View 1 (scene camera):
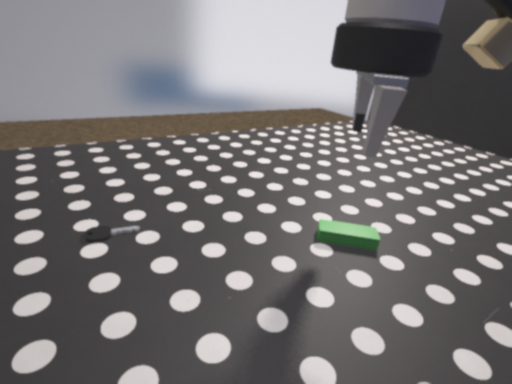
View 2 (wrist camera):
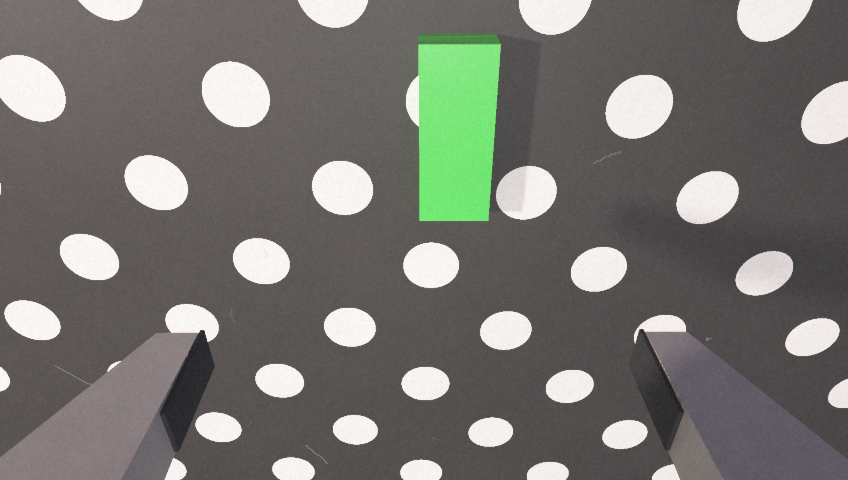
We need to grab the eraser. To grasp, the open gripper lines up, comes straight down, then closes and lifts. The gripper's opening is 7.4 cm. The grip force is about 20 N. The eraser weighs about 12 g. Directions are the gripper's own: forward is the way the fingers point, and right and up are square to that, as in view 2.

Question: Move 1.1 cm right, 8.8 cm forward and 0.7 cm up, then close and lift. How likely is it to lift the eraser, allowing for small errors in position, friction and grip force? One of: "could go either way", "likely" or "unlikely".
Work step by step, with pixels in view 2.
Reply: Open fingertips: (335, 123) and (582, 122)
Their height above the table: 0.6 cm
Way in: clear.
The fingers overlap it by 0.6 cm from their tips.
Width at the pads: 2.1 cm
Once gripped, the pads press on it head-on.
Weight: about 12 g
Center of mass: (455, 132), 0.3 cm horizontally from the middle of where it's gripped
The pads can hold that.
Answer: likely
